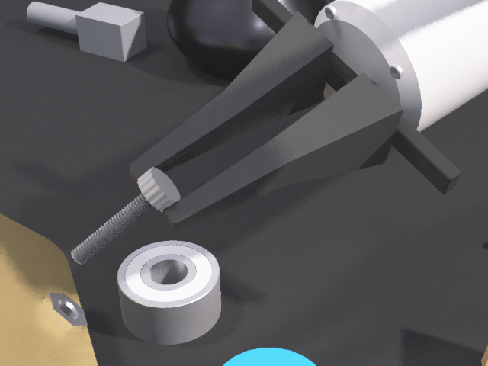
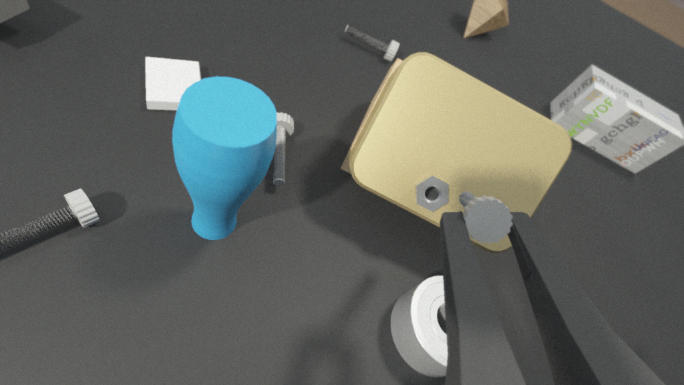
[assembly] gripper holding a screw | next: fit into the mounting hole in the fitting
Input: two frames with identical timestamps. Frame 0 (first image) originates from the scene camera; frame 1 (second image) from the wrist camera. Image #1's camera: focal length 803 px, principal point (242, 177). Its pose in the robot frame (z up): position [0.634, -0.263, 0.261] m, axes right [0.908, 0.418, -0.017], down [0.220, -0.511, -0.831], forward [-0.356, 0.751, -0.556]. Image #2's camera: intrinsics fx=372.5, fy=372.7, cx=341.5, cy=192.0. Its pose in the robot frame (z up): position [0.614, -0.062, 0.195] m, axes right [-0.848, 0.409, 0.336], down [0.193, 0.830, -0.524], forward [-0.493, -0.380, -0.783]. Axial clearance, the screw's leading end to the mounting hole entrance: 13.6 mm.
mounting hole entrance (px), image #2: (432, 193)
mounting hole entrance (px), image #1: (68, 309)

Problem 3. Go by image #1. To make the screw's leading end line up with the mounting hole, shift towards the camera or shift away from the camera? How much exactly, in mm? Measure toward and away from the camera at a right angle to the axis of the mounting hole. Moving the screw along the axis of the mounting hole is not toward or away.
towards, 4.8 mm
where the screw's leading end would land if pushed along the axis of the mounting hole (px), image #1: (51, 285)

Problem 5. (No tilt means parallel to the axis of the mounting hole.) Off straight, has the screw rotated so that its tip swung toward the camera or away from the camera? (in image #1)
Away from the camera
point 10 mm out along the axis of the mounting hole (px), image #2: (438, 197)
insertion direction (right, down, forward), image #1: [-0.67, 0.72, 0.18]
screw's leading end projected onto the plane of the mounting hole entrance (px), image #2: (456, 192)
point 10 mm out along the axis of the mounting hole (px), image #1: (87, 288)
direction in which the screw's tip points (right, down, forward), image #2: [0.15, -0.16, 0.98]
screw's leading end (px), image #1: (77, 257)

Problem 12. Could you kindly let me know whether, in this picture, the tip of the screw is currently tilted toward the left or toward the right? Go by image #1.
The tip is tilted toward the left.

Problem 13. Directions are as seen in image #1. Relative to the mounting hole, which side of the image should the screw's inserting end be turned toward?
Right
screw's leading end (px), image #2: (465, 198)
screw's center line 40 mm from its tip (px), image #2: (487, 220)

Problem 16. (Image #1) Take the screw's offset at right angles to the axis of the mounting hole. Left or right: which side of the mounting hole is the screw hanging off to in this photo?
left

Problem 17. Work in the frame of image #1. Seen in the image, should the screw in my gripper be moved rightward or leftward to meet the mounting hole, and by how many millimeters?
Rightward, 9.6 mm
